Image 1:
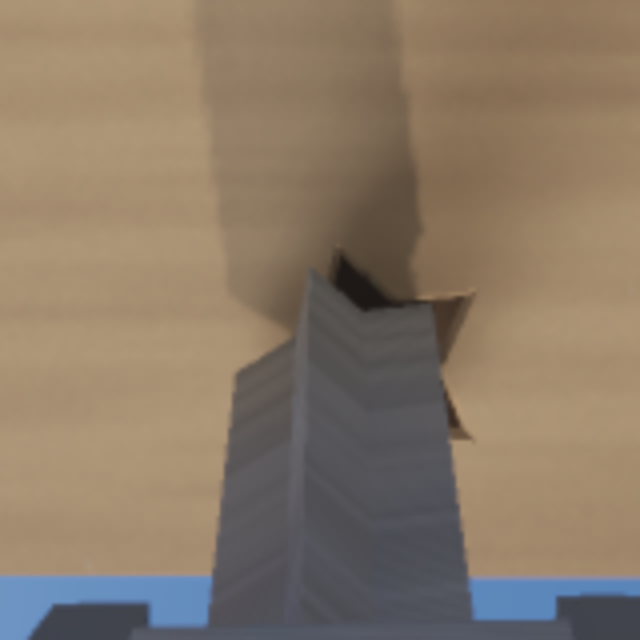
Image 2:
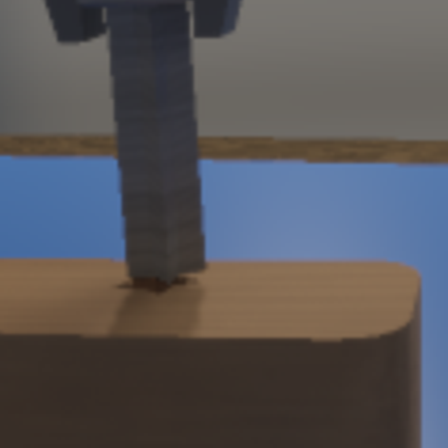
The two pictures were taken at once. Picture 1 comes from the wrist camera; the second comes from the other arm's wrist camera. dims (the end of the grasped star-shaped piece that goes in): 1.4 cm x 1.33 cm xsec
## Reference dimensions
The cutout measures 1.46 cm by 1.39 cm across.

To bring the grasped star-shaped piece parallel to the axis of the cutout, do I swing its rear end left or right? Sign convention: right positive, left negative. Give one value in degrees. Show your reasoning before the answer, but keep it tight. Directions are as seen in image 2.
Tip at (165, 271)
30 mm back along its center line: (153, 106)
If it were straight, that would be at (155, 105)
The difference has a component of 1.9 px left
At about 5.79 px/mm, that's 1.9 / 5.79 = 0.3 mm
Its rear end leans asin(0.3 / 30) = 1° that way, so its tip points right
So: +1
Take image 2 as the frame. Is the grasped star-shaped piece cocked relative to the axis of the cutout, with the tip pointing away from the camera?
yes
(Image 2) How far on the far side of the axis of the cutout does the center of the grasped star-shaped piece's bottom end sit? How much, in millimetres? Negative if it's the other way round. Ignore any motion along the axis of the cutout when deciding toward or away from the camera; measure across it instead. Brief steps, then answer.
Image 2: tip at (165, 271), cutout at (156, 280)
Image 1: tip at (344, 367), cutout at (374, 365)
Let g be the gap along the axis, d the offset away from image 2's camera, and s the offset to the right in image 2
s ≈ 1.8 mm
In image 2 it looks 1.5 mm out along the axis: 0.96 g + 0.27 d = 1.5
In image 1 it looks 0.1 mm out along the axis: 0.4 g + 0.9 d + 0.18 s = 0.1
Solving: g = 1.9 mm, d = -1.1 mm
So: -1.1
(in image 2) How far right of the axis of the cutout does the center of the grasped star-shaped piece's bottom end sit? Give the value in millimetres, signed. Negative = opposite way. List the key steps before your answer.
Tip at (165, 271), cutout at (156, 280)
Gap along the axis ≈ 1.8 mm
Pushed straight in, it lands at (166, 281)
Its miss has a component of 10.3 px right
Scale that way ≈ 5.61 px/mm
Offset = 10.3 / 5.61 = 1.8 mm
So: +1.8
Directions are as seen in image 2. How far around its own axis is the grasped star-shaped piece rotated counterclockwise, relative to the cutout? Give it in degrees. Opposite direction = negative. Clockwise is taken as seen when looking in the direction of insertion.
+1
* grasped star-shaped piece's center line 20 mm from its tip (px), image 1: (347, 511)
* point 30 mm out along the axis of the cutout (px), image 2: (145, 115)
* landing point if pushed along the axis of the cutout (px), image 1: (344, 355)
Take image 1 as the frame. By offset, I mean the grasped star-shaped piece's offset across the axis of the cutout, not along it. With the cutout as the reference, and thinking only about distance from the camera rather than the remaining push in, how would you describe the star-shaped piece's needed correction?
Further from the camera
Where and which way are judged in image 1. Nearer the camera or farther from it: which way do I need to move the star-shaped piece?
Farther from it.
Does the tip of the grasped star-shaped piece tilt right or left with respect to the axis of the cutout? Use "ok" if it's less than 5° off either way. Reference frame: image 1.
ok
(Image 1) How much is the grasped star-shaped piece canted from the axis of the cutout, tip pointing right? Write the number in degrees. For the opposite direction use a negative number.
0
